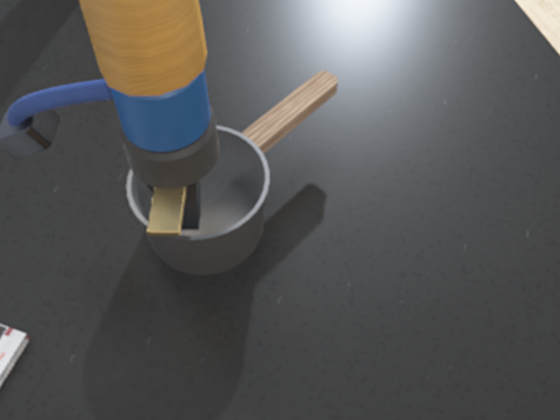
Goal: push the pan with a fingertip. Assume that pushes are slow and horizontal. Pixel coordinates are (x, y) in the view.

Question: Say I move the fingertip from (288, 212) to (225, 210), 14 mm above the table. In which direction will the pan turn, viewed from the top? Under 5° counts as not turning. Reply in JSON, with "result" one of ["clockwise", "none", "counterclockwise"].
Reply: {"result": "none"}
